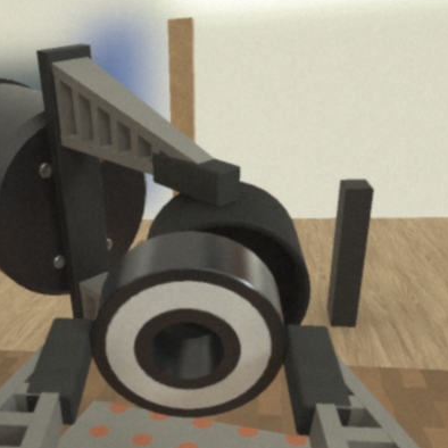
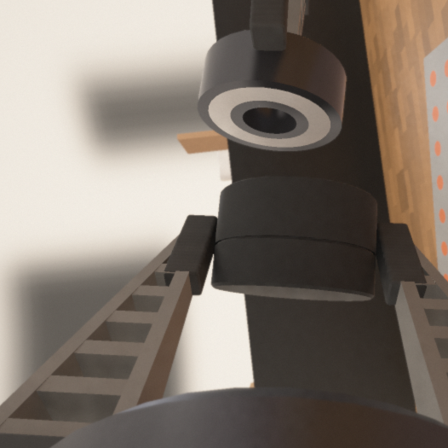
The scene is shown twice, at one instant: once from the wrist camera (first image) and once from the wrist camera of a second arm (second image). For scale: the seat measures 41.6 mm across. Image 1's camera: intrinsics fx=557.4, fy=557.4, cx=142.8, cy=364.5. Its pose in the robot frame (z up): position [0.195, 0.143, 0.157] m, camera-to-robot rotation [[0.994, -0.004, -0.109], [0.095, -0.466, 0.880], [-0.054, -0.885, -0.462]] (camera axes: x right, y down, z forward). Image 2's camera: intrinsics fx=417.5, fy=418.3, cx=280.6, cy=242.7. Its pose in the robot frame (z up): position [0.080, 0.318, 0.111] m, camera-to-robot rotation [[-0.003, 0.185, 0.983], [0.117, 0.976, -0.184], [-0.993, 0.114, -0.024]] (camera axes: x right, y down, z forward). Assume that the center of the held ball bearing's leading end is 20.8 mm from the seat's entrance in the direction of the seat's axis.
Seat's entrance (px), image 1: [222, 300]
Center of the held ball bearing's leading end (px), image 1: [188, 312]
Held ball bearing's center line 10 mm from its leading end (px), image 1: [187, 339]
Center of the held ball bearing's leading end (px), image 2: [269, 121]
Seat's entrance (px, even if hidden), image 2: [298, 202]
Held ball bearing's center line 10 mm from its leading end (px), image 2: [273, 89]
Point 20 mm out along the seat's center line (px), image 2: [302, 139]
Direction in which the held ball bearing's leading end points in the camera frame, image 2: [-0.12, 0.98, -0.18]
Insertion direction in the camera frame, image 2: [-0.07, 0.98, -0.19]
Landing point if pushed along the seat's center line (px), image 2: [263, 191]
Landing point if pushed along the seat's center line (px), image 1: [189, 268]
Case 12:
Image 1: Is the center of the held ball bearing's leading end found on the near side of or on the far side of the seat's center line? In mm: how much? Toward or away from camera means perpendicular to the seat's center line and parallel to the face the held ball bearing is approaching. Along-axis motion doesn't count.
Near side, 10 mm
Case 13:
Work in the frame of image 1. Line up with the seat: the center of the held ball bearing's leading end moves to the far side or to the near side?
Far side
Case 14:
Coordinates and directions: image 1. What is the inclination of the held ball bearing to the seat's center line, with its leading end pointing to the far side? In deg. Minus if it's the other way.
-3
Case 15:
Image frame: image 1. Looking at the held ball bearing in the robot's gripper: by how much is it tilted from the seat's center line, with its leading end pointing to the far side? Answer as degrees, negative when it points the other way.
-3
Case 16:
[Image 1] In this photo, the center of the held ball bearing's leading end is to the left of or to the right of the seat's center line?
Left
